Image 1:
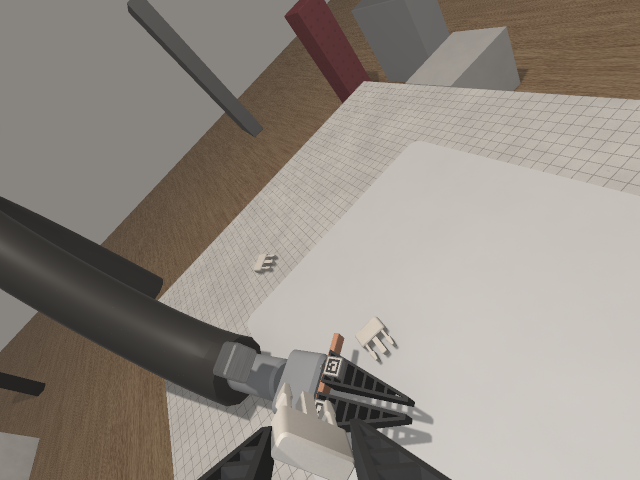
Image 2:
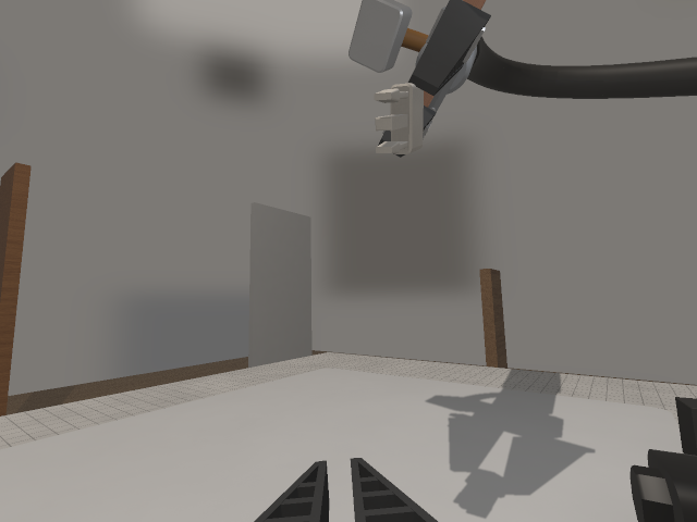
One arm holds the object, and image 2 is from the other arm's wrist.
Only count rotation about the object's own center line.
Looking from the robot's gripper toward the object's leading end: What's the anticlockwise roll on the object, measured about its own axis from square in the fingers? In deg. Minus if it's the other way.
-32.1
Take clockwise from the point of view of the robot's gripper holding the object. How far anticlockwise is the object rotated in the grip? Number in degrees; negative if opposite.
-32.1
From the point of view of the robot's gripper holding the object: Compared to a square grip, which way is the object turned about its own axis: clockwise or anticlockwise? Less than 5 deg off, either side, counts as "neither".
clockwise
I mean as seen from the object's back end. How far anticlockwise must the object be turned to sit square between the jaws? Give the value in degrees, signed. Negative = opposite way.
32.1
